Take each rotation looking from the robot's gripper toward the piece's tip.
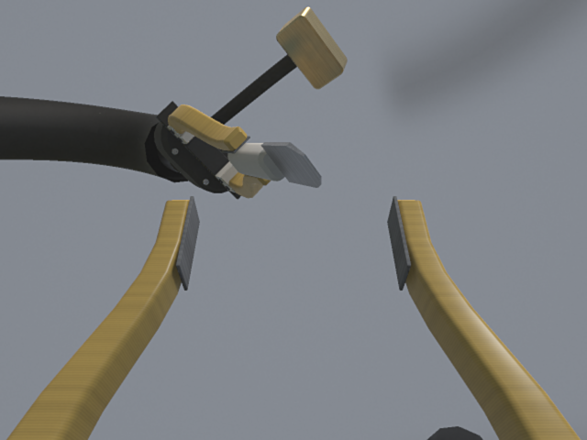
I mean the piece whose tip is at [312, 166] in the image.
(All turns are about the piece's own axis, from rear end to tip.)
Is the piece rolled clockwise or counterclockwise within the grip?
Counterclockwise

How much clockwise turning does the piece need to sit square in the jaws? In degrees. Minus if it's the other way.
4.4
